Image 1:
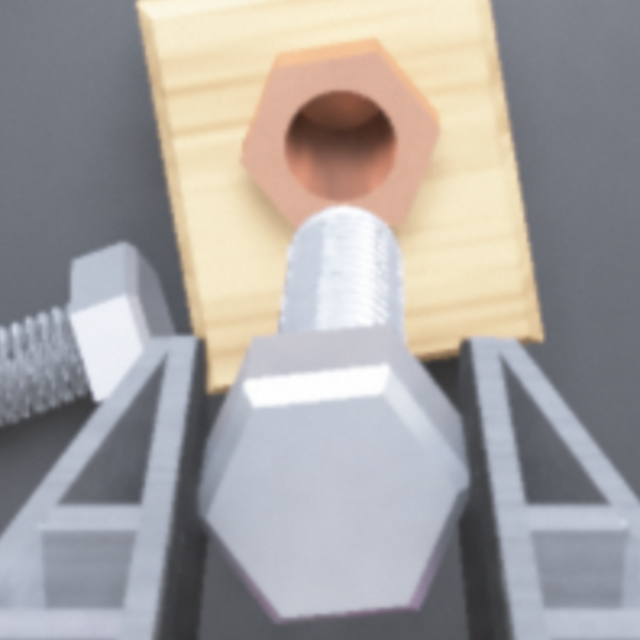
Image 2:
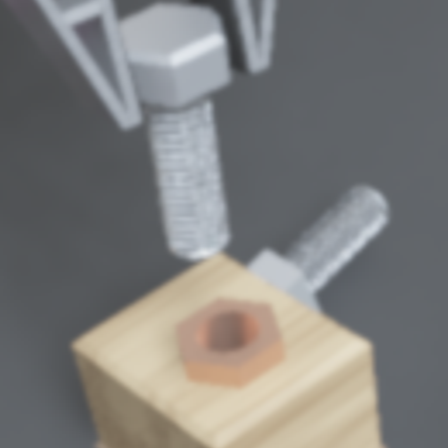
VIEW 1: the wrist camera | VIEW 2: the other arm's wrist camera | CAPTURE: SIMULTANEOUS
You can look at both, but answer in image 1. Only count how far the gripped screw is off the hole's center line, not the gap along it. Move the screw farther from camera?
No
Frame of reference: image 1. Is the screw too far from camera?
Yes
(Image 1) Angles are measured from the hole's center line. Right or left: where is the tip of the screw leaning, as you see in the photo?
right
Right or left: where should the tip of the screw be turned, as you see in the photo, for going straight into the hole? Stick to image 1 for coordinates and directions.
left
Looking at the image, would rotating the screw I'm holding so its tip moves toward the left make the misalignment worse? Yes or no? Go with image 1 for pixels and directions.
No
